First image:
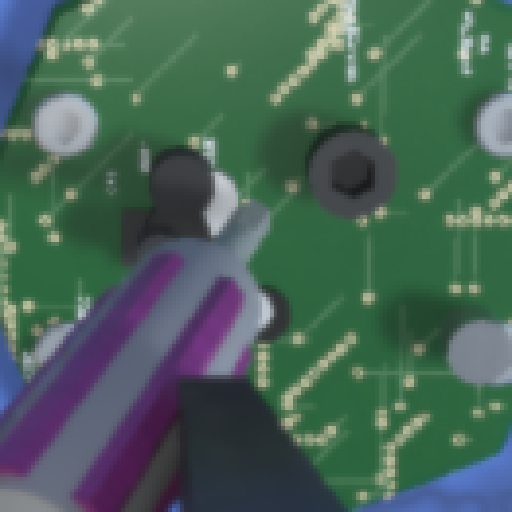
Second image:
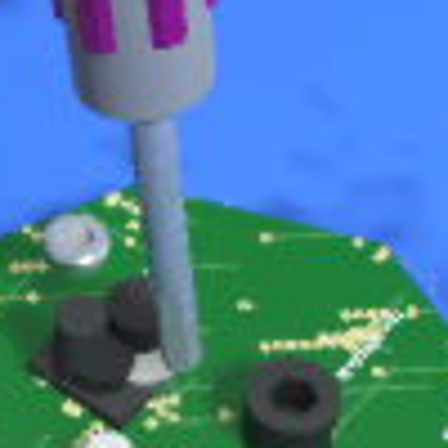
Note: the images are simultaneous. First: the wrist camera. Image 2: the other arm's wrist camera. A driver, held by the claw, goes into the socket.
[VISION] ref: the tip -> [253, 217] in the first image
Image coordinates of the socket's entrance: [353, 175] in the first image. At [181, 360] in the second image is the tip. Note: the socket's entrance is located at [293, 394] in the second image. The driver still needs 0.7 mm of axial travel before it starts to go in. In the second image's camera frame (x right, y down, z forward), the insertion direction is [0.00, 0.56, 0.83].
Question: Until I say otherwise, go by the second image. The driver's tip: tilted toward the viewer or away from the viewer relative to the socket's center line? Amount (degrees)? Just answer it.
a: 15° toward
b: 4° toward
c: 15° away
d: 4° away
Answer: b
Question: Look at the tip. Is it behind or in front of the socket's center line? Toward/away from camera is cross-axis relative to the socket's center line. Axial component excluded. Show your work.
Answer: Tip at [181, 360], socket at [293, 394]
Gap along the axis ≈ 0.7 mm
Pushed straight in, it lands at [180, 365]
Its miss has a component of 11.1 px away from the viewer
Scale that way ≈ 9.03 px/mm
Offset = 11.1 / 9.03 = 1.2 mm
Final answer: Behind
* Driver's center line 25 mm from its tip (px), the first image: [208, 282]
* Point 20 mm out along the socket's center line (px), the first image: [375, 217]
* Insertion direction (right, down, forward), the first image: [0.00, -0.25, 0.97]
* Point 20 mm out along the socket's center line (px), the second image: [322, 247]
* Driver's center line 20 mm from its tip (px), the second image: [159, 194]
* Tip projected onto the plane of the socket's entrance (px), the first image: [252, 215]
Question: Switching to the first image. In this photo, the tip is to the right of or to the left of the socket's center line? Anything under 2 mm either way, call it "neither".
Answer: Left
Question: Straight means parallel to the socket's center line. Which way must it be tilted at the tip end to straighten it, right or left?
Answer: left
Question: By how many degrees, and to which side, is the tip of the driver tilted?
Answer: 12° to the right
